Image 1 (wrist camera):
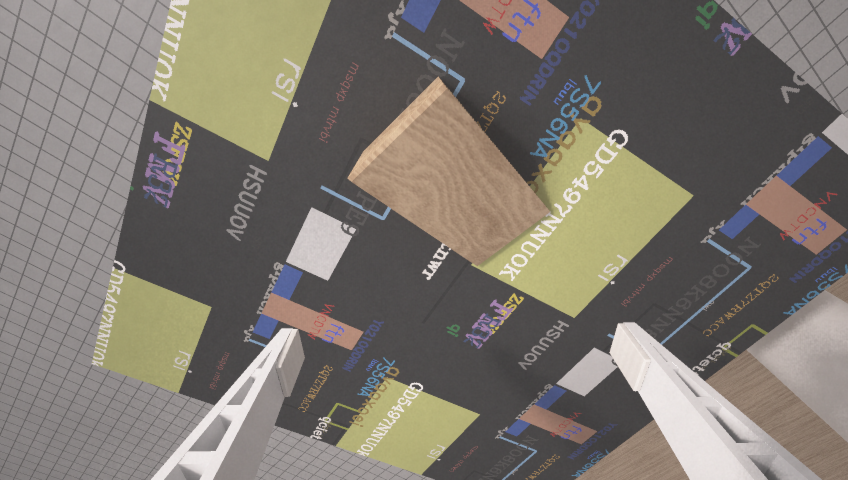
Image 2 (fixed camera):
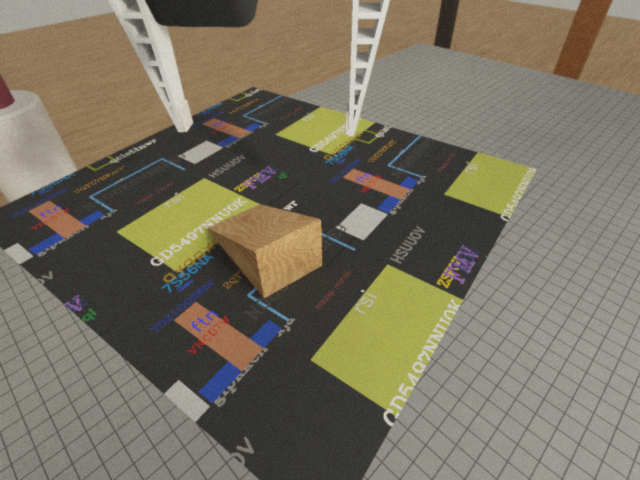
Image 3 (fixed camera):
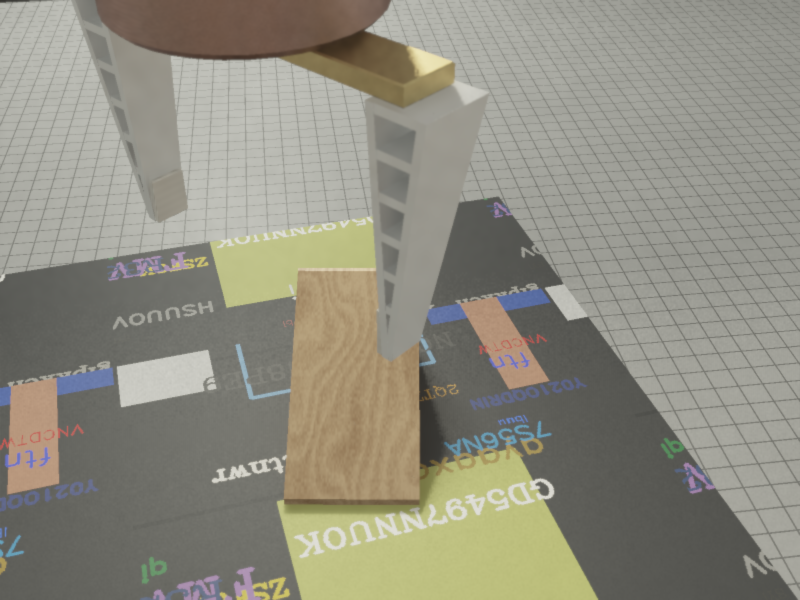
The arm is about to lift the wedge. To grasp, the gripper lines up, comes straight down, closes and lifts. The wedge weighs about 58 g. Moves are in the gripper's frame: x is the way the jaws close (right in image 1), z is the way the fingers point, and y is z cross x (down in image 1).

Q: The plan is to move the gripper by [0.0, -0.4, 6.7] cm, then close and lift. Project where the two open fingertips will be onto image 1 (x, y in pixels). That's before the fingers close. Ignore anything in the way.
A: [341, 240] and [552, 236]

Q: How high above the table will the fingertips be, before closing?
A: 1.5 cm

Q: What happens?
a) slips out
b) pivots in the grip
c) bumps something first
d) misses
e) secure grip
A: a

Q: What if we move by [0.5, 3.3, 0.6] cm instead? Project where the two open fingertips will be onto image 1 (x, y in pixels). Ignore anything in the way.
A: [334, 395] and [600, 390]

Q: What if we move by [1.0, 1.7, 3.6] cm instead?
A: [354, 314] and [589, 310]

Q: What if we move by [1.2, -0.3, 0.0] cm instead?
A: [335, 335] and [650, 329]

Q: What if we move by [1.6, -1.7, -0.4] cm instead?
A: [340, 308] and [683, 302]

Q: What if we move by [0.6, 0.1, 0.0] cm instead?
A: [320, 344] and [630, 339]

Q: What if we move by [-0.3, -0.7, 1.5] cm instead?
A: [303, 300] and [589, 295]

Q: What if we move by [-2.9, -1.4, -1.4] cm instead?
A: [177, 343] and [543, 337]
